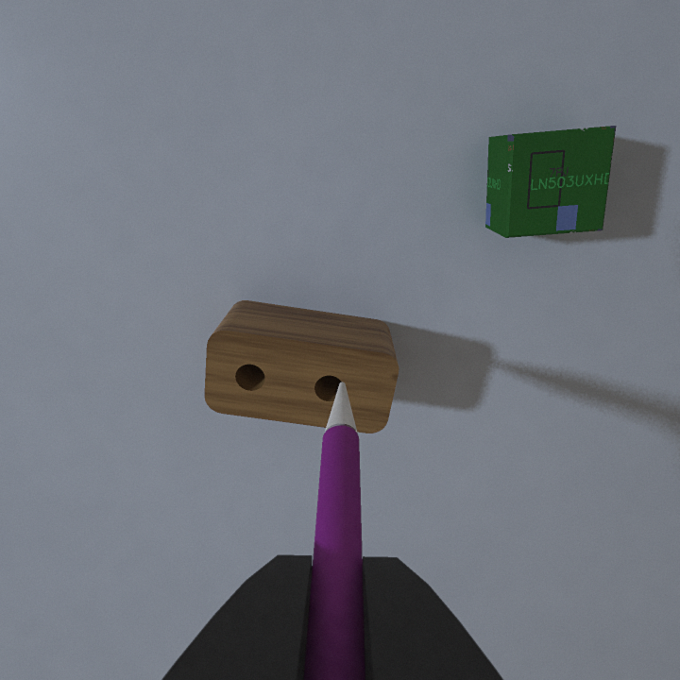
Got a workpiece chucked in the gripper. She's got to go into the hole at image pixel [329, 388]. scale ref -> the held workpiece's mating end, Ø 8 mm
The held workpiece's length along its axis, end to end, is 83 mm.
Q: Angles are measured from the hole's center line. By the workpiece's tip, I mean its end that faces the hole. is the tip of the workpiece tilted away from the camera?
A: no

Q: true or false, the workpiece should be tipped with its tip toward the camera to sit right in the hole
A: false

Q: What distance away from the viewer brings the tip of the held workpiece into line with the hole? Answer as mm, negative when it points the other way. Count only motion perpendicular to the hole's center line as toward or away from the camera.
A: 8
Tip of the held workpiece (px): (342, 384)
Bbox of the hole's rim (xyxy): [314, 375, 343, 401]
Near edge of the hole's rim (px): (329, 375)
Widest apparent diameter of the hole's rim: 29 px
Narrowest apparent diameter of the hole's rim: 26 px
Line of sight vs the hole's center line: 28°
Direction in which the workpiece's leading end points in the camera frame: [0.02, -0.47, 0.88]
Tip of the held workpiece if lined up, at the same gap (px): (327, 408)
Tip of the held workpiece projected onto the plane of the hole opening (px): (342, 366)
